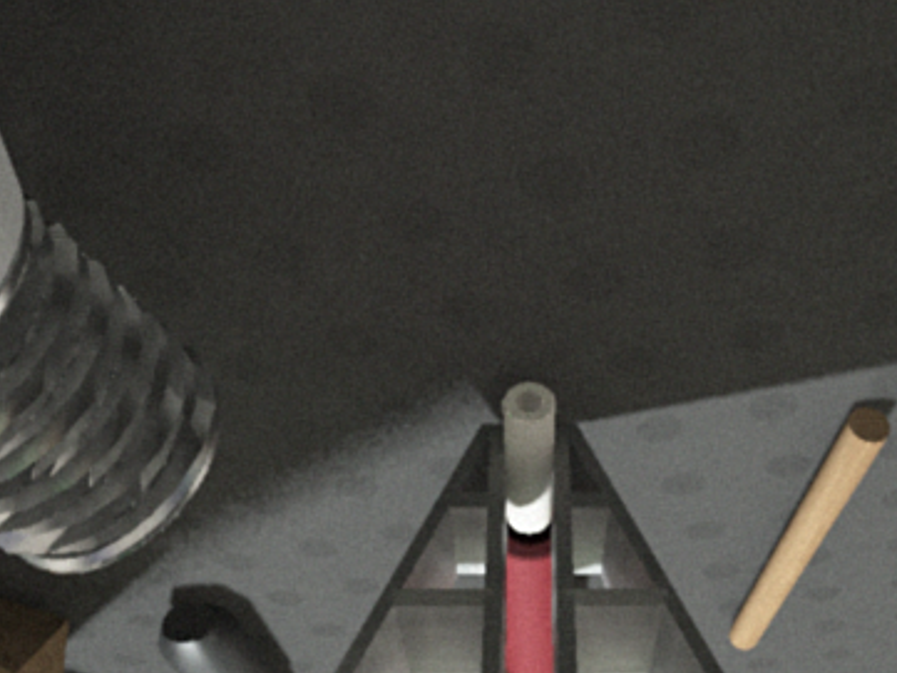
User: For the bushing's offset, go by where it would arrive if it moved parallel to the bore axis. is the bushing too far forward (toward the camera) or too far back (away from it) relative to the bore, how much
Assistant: too far forward, 0.9 mm
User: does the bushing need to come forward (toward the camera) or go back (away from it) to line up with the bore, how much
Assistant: back, 0.9 mm
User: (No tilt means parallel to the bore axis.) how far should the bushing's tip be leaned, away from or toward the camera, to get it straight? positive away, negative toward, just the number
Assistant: +2°
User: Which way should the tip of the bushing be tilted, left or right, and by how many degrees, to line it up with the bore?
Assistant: Right, 2 degrees
